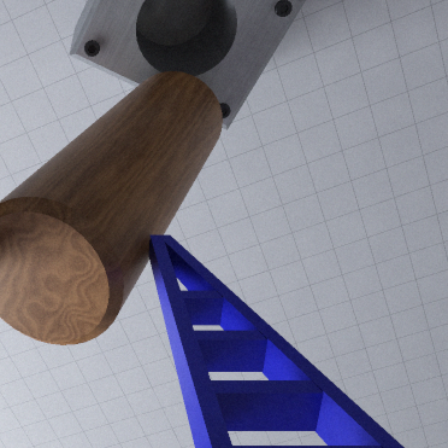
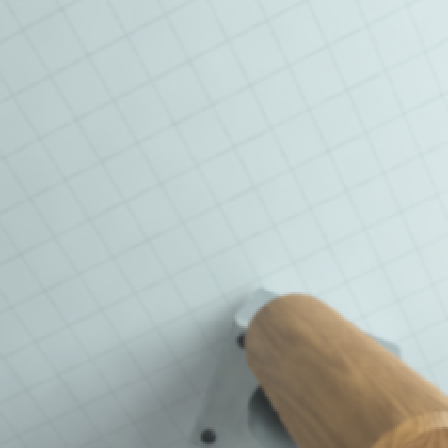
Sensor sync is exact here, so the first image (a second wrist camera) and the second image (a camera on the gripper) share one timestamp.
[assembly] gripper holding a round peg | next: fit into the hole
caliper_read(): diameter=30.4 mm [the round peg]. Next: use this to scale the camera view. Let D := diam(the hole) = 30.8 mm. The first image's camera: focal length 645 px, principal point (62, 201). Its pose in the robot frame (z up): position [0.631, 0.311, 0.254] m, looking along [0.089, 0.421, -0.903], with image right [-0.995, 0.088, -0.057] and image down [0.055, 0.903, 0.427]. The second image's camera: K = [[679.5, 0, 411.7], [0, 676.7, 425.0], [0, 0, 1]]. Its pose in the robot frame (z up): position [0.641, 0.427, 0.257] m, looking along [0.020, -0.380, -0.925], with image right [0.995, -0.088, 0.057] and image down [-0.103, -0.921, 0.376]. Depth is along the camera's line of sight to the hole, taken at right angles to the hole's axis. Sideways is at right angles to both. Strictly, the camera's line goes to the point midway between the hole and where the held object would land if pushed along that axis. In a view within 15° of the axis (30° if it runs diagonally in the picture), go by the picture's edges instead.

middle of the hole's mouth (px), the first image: (186, 27)
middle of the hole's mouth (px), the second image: (295, 417)
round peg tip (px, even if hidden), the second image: (294, 342)
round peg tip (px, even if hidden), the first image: (174, 117)
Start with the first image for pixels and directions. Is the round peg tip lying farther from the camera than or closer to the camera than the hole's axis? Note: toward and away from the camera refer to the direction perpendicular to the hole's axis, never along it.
farther
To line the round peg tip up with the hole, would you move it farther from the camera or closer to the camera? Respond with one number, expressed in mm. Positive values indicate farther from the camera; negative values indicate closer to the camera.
-22.8
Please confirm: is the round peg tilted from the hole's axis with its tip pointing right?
yes
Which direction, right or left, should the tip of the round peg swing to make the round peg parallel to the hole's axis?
left
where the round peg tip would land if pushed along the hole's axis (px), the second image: (296, 336)
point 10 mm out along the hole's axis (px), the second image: (291, 428)
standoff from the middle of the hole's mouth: 6.4 mm
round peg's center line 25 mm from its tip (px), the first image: (154, 142)
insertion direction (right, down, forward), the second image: [-0.06, -0.38, 0.92]
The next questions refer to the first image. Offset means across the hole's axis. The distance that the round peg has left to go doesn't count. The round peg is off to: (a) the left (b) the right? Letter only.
a
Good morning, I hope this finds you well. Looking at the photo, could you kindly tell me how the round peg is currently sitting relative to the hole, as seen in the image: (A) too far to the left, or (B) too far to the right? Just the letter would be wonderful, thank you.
A
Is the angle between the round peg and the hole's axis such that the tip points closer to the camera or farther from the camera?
farther
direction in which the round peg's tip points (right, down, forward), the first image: [0.38, -0.38, 0.84]
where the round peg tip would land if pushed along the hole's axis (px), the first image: (172, 111)
